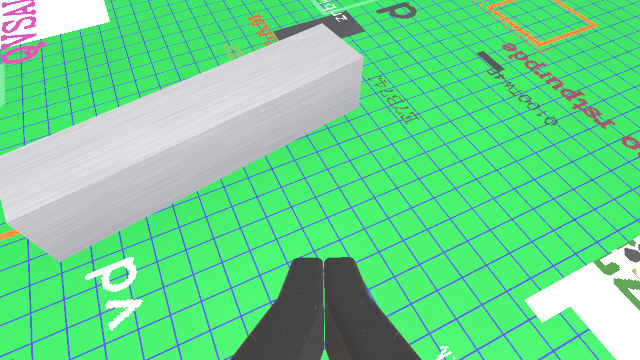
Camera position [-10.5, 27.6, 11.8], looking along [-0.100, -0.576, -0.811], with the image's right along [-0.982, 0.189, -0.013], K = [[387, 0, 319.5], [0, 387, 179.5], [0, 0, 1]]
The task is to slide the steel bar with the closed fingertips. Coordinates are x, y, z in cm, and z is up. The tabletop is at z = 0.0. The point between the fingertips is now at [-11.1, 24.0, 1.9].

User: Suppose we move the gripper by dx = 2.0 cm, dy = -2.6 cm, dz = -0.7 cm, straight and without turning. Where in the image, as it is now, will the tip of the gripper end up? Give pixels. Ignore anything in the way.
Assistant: [244, 226]

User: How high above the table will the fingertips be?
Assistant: 1.2 cm

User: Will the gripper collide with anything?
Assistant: No.
